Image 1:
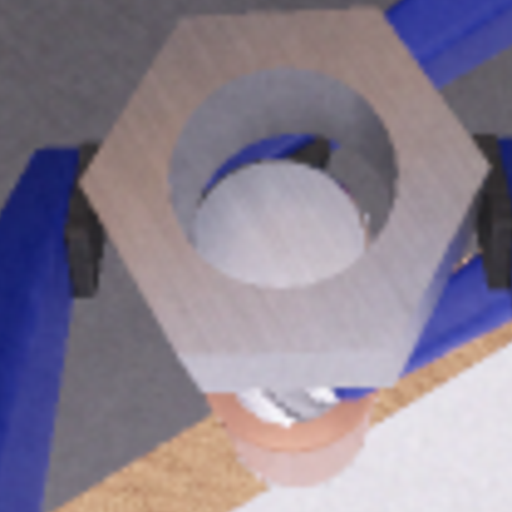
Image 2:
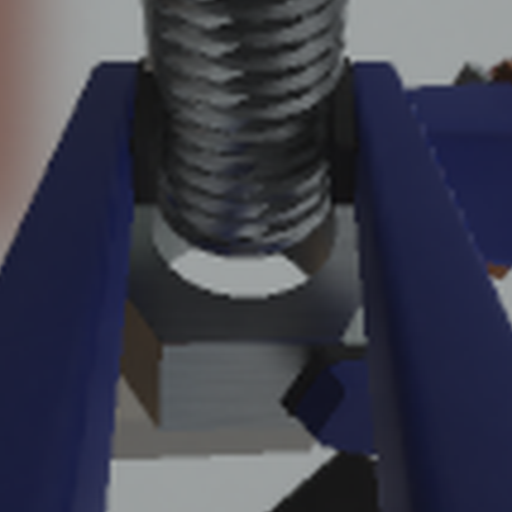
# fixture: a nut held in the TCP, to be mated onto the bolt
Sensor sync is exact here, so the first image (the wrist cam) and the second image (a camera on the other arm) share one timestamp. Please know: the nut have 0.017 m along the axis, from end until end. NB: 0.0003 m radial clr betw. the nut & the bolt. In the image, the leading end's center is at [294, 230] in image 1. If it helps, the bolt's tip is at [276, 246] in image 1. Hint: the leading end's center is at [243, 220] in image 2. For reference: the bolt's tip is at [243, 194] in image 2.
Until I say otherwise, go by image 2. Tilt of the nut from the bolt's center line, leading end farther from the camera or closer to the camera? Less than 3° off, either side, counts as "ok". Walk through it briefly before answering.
Leading end at [243, 220]
10 mm back along its center line: [238, 274]
If it were straight, that would be at [243, 276]
The difference has a component of 0.9 px farther from the camera
At about 6.87 px/mm, that's 0.9 / 6.87 = 0.1 mm
Its rear end leans asin(0.1 / 10) = 1° that way, so its leading end points closer to the camera
So: ok

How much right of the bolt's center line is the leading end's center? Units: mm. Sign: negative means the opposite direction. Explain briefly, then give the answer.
Leading end at [243, 220], bolt at [243, 194]
Gap along the axis ≈ 1.9 mm
Pushed straight on, it lands at [244, 209]
Its miss has a component of 0.8 px right
Scale that way ≈ 9.11 px/mm
Offset = 0.8 / 9.11 = 0.1 mm
So: 0.1

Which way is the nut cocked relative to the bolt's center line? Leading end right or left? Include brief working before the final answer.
Leading end at [243, 220]
10 mm back along its center line: [238, 274]
If it were straight, that would be at [243, 276]
The difference has a component of 5.0 px left
At about 8.67 px/mm, that's 5.0 / 8.67 = 0.6 mm
Its rear end leans asin(0.6 / 10) = 3° that way, so its leading end points right
So: right

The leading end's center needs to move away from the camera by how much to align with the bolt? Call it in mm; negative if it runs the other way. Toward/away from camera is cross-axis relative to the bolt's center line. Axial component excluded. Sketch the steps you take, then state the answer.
Image 2: leading end at [243, 220], bolt at [243, 194]
Image 1: leading end at [294, 230], bolt at [276, 246]
Let g be the gap along the axis, d the offset away from image 2's camera, and s the offset to the right in image 2
s ≈ 0.1 mm
In image 2 it looks 2.9 mm out along the axis: 0.66 g - 0.75 d = 2.9
In image 1 it looks 2.0 mm across the axis (right is positive): -0.88 d + 0.47 s = 2.0
Solving: g = 1.9 mm, d = -2.2 mm
So: 2.2
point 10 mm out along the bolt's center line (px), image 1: [273, 220]
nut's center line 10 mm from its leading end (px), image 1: [287, 198]
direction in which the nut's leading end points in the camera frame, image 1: [0.08, 0.37, 0.92]
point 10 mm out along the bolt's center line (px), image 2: [242, 250]
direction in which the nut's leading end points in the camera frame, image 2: [0.07, -0.72, -0.69]
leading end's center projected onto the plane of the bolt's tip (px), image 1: [294, 234]
